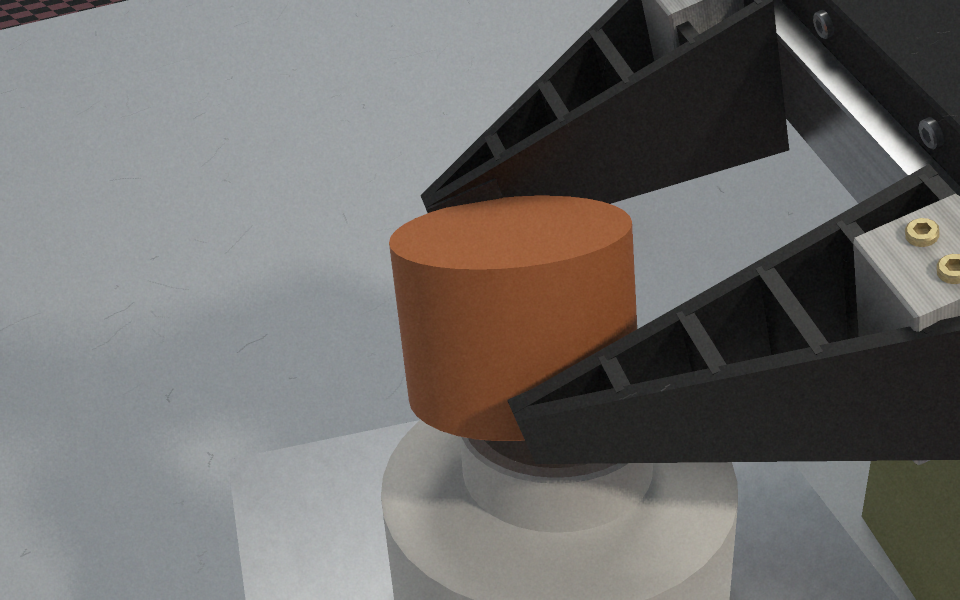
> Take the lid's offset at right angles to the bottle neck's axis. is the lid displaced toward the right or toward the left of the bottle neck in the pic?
toward the left
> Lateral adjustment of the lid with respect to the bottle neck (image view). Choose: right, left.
Right
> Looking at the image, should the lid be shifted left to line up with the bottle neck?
No
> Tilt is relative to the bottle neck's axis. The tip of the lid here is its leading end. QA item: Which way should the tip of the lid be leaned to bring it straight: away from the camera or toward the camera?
The tip should be leaned 12.0° away from the camera.
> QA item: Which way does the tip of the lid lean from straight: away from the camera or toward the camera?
The tip leans 12.0° toward the camera.
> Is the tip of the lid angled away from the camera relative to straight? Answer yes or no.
no
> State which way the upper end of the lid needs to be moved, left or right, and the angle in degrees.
Right, 2.7 degrees
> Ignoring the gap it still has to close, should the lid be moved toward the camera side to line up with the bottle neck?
No
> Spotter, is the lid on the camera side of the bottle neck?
Yes
